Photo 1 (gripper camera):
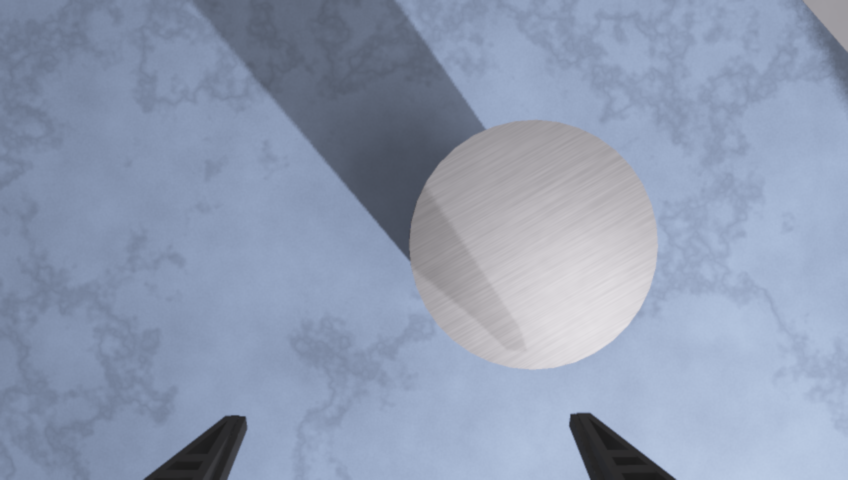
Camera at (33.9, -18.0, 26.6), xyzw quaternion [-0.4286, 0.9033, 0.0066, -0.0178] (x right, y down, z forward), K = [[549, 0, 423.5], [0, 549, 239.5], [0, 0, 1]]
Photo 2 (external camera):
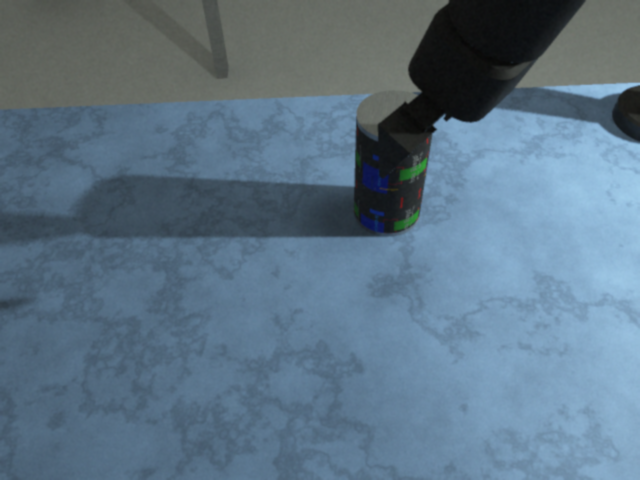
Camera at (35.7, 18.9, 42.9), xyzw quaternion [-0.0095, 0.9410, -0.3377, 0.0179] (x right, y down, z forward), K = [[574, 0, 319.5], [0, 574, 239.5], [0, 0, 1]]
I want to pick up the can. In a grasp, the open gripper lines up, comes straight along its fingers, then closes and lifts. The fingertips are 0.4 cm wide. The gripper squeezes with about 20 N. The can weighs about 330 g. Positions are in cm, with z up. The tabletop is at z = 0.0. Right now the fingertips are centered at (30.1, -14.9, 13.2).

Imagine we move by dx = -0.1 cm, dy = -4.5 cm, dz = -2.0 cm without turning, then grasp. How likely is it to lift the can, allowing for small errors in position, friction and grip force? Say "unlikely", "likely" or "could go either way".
could go either way

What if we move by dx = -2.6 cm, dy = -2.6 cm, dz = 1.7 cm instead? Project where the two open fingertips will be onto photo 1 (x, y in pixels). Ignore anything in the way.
(394, 463) and (755, 459)

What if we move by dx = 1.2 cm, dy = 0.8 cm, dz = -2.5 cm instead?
(224, 375) and (496, 374)

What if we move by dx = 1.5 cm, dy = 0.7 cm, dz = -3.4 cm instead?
(231, 359) and (490, 357)

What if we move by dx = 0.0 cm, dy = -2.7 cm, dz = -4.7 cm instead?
(352, 319) and (590, 318)

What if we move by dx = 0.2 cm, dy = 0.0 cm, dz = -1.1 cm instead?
(254, 400) and (551, 398)

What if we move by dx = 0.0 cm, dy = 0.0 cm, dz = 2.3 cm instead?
(211, 462) and (600, 458)
